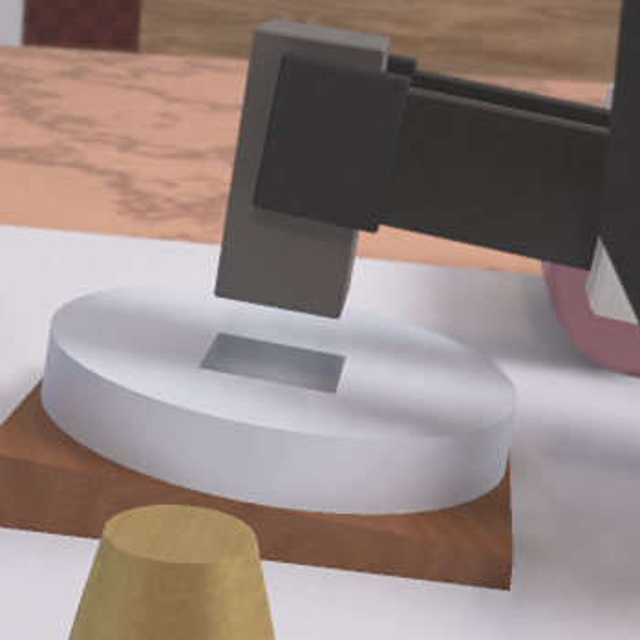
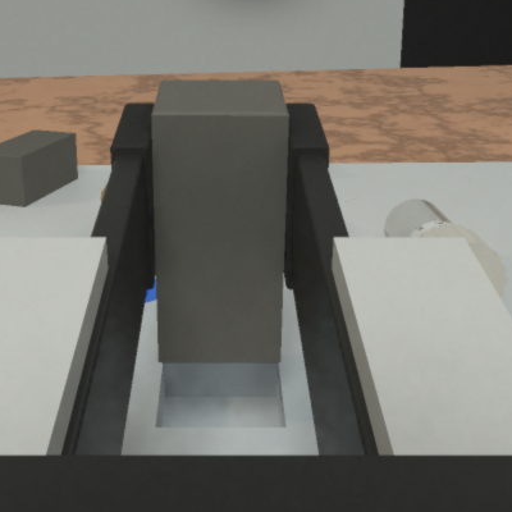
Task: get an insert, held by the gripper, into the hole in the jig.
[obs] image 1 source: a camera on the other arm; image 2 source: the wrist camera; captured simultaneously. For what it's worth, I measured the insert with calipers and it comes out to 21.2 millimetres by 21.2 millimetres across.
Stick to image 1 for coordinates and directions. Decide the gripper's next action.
It's lined up and straight, so slide it straight in.

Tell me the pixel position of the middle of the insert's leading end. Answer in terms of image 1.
(283, 294)

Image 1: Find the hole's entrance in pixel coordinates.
(274, 362)

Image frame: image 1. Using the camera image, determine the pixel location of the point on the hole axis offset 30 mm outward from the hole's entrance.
(301, 192)

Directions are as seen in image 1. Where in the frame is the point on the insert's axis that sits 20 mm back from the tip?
(301, 180)

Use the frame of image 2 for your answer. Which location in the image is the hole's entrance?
(220, 388)

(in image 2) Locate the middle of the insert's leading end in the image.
(219, 332)

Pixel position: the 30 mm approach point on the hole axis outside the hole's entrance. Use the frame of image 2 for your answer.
(220, 245)

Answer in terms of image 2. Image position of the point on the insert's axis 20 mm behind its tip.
(219, 233)

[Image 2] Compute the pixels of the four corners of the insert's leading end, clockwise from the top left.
(168, 304), (270, 305), (277, 363), (161, 362)

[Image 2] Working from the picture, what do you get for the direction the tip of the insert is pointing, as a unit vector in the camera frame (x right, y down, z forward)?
[0.00, 0.94, 0.35]

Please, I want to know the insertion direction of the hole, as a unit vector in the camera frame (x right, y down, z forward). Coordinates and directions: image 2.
[0.00, 0.94, 0.35]

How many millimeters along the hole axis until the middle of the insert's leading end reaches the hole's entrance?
12 mm

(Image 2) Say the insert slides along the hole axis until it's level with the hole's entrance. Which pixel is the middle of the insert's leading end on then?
(219, 387)

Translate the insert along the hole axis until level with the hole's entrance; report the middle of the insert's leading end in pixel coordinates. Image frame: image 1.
(272, 362)

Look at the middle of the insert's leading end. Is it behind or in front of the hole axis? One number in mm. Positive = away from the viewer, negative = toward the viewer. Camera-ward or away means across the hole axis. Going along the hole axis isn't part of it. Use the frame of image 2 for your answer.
0
